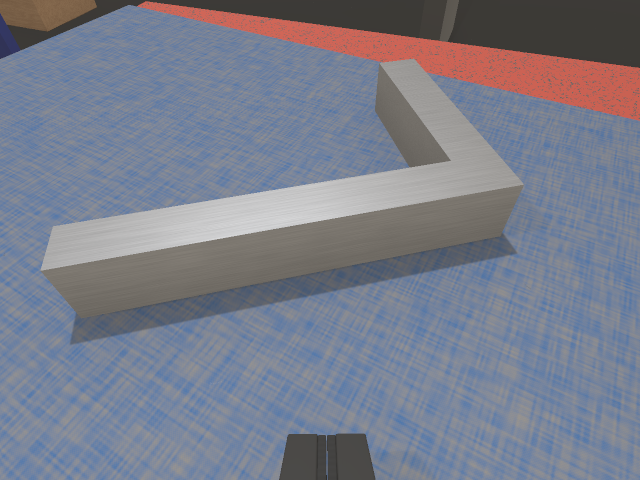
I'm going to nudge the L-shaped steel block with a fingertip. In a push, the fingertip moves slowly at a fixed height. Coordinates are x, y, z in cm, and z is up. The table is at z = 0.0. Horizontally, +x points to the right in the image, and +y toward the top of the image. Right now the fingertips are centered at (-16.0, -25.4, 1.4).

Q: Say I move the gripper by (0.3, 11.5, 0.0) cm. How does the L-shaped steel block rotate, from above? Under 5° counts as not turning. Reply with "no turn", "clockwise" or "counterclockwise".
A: clockwise

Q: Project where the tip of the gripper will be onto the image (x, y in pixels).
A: (330, 165)

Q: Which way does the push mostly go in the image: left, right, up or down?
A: up

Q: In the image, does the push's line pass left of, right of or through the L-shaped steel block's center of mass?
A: Left of it
